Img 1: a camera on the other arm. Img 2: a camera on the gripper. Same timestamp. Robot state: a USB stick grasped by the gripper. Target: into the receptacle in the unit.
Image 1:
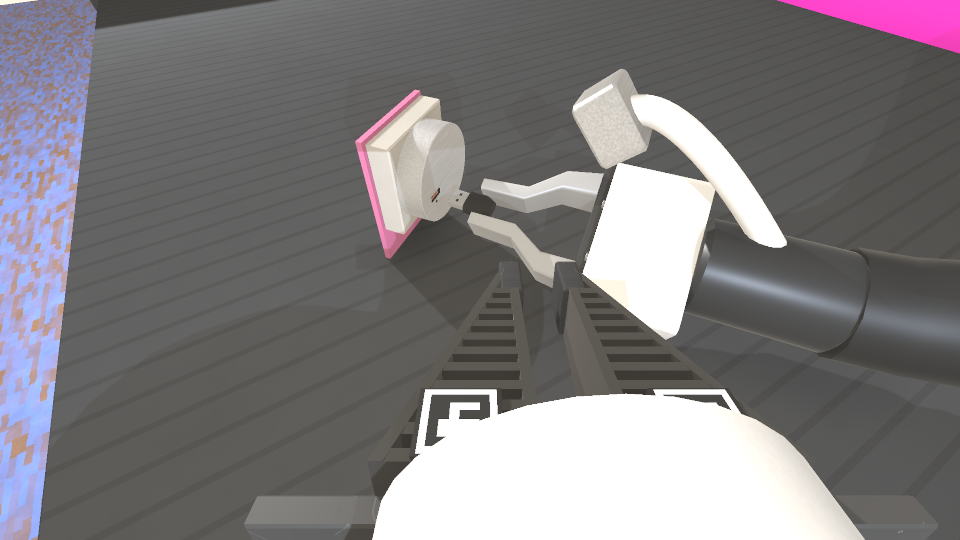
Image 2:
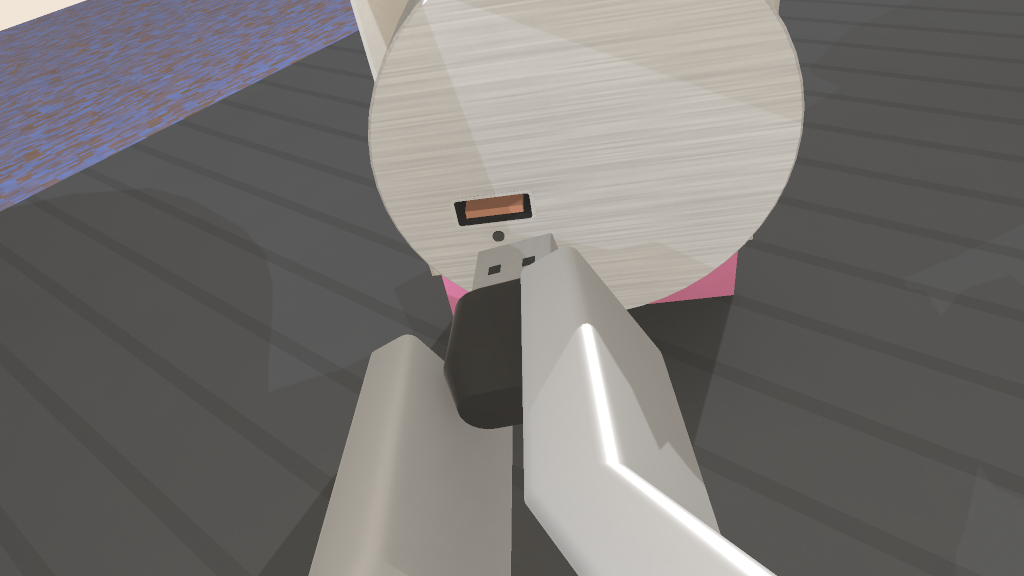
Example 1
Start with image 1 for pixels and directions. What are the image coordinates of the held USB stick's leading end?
x=452, y=197
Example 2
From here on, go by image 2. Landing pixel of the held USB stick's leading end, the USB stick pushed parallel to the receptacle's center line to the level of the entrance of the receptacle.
x=519, y=215
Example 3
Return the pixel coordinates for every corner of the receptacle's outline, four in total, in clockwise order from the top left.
x=453, y=202, x=528, y=192, x=532, y=217, x=459, y=226
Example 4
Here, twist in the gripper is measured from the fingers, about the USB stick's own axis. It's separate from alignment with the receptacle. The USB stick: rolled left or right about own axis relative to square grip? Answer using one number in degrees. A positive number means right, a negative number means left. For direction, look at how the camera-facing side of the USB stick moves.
15
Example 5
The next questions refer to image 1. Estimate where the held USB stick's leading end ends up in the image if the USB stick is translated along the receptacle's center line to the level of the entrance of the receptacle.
x=438, y=193
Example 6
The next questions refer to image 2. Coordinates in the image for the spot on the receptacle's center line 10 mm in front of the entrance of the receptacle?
x=491, y=246
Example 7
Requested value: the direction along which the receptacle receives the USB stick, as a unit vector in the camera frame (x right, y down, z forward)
[0.00, -0.65, 0.76]
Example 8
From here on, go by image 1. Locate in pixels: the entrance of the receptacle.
x=435, y=194
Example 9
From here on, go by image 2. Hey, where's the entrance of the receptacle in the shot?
x=493, y=209
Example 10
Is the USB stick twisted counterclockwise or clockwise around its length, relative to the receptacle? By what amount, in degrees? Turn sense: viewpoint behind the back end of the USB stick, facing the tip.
Counterclockwise, 12 deg
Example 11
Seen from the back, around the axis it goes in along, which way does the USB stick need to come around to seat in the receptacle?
Clockwise
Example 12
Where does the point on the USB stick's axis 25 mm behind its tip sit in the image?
x=507, y=377
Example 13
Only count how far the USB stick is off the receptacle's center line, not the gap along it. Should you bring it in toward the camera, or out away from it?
In toward the camera
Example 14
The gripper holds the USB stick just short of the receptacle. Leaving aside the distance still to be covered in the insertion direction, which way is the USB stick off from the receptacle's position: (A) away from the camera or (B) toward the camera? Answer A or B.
A
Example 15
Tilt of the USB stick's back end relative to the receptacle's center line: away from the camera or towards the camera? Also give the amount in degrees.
Away, 1 deg
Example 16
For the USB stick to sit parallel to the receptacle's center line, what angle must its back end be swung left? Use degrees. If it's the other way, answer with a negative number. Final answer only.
-4
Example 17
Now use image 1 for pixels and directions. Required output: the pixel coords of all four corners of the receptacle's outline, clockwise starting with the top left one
x=439, y=186, x=440, y=192, x=431, y=203, x=431, y=197
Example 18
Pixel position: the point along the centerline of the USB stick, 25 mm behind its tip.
x=485, y=208
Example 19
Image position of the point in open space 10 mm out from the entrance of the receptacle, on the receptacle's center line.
x=449, y=198
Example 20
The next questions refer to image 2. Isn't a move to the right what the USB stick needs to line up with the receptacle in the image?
No
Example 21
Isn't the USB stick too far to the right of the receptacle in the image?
Yes
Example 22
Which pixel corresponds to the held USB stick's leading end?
x=519, y=252
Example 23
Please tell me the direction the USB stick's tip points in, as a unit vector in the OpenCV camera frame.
[0.06, -0.66, 0.75]
